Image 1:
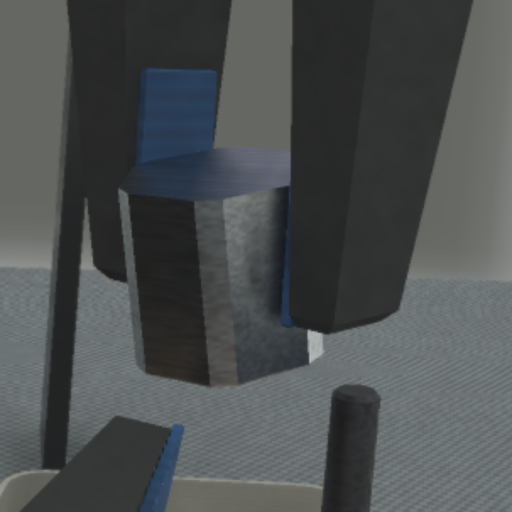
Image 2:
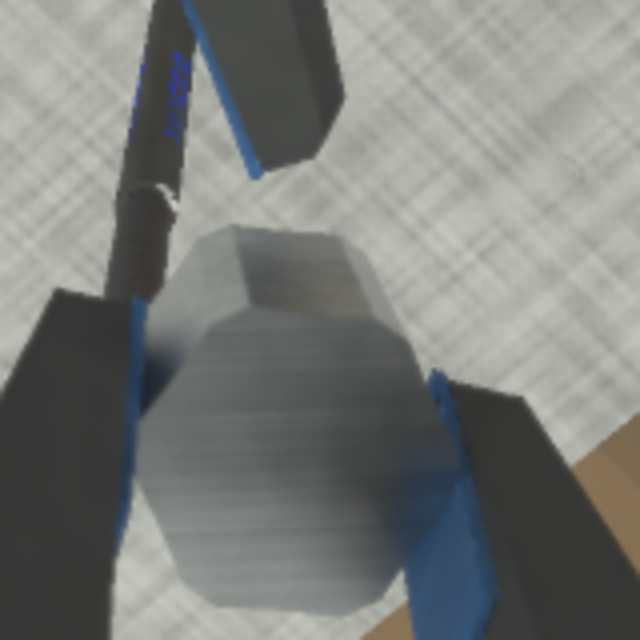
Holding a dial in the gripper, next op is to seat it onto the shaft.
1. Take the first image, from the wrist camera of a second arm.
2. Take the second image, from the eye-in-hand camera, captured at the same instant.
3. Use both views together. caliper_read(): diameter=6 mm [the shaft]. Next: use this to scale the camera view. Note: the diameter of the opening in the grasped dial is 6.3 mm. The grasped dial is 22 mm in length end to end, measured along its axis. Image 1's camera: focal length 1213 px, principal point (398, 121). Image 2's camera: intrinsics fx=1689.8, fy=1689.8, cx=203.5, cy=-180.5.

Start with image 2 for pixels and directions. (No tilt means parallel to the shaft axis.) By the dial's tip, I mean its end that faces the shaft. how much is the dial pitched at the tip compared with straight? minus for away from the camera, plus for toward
-11°
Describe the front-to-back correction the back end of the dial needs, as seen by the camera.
Leaning away from the camera
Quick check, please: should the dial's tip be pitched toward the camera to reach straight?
Yes
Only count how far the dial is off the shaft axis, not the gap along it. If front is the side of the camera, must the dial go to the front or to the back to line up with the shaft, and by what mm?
To the back, 8.7 mm.
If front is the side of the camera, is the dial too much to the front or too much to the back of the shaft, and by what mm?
Too much to the front, 8.7 mm.
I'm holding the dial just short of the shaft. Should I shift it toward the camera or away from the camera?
I should shift it away from the camera.
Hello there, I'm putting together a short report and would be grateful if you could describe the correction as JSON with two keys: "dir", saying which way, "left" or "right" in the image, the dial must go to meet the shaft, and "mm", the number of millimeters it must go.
{"dir": "left", "mm": 12.6}
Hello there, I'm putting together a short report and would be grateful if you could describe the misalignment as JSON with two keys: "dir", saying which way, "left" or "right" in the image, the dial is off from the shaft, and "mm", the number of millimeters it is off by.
{"dir": "right", "mm": 12.6}
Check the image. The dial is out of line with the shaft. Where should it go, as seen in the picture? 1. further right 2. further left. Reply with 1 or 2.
2
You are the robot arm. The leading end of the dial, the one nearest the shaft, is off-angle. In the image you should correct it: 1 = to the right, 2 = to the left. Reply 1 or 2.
1
